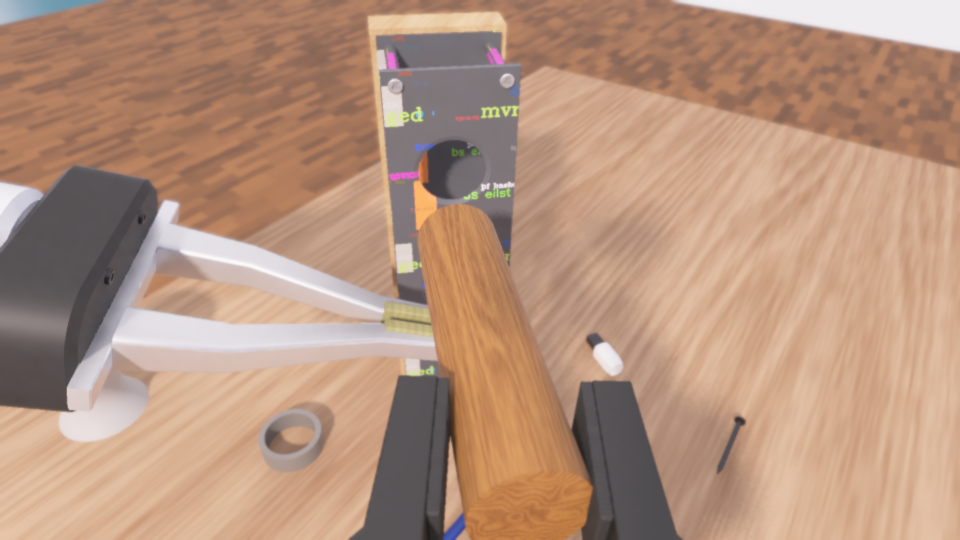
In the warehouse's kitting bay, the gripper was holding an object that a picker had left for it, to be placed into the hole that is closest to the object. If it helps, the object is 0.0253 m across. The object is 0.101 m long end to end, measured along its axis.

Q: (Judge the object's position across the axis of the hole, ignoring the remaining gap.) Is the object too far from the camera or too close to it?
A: Too close to the camera, by 10.7 mm.
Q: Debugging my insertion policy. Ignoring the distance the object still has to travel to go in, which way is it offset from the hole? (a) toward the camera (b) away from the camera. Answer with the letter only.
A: a
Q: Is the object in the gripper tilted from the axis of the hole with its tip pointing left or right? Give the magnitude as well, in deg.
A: Left, 1°
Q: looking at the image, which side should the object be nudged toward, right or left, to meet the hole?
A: right
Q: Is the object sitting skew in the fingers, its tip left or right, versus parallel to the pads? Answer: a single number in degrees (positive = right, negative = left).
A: -11
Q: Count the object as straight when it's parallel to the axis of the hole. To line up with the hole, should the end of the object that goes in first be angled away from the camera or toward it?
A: toward
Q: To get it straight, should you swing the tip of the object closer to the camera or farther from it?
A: closer
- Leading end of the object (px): (456, 238)
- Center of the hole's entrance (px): (452, 172)
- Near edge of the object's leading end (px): (447, 205)
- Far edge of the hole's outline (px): (459, 200)
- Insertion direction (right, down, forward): [-0.16, -0.62, 0.77]
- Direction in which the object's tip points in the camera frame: [-0.17, -0.56, 0.81]
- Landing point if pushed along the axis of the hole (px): (436, 151)
